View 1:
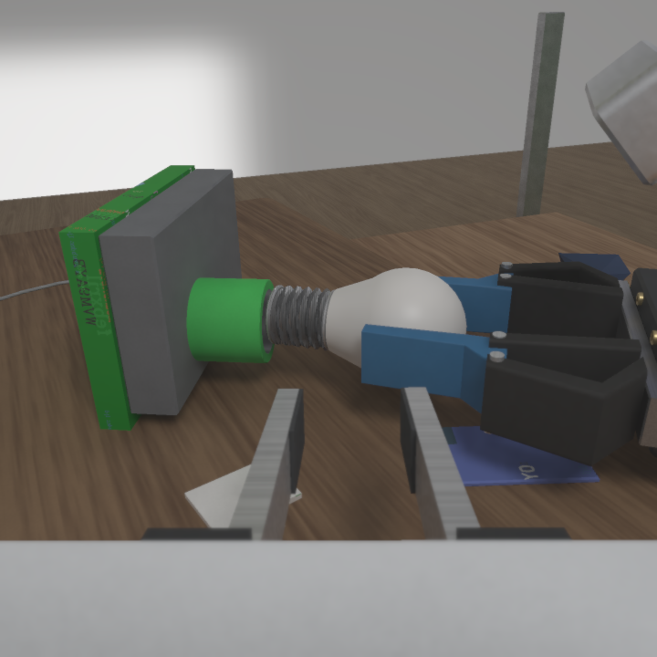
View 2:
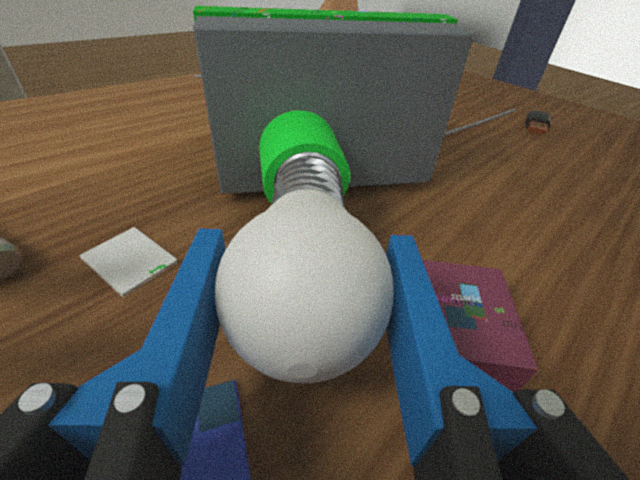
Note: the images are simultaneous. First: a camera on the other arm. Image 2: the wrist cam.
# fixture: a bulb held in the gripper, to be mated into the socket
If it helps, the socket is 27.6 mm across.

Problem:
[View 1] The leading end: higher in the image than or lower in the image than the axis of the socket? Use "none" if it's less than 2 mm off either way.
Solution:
Higher

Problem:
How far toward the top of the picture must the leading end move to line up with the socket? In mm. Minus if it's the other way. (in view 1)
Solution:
-3.1

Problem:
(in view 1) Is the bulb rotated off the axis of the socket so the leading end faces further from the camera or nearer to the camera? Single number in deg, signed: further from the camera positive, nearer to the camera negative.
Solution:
9

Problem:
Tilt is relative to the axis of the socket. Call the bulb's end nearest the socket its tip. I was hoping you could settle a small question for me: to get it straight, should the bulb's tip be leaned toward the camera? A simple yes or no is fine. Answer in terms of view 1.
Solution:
Yes

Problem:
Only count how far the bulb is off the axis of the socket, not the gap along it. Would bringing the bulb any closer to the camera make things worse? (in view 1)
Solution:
Yes
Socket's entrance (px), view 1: [268, 321]
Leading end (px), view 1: [275, 314]
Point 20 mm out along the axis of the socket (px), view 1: [315, 322]
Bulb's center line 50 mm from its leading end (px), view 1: [392, 326]
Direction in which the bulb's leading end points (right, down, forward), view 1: [-0.96, -0.10, 0.26]
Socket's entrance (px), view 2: [307, 182]
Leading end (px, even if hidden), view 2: [309, 179]
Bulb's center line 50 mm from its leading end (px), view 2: [305, 274]
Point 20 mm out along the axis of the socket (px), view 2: [315, 212]
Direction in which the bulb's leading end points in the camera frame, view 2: [-0.01, -0.66, 0.75]
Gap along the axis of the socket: 3.1 mm
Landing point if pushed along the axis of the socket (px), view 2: [307, 175]
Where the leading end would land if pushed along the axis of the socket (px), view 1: [268, 314]
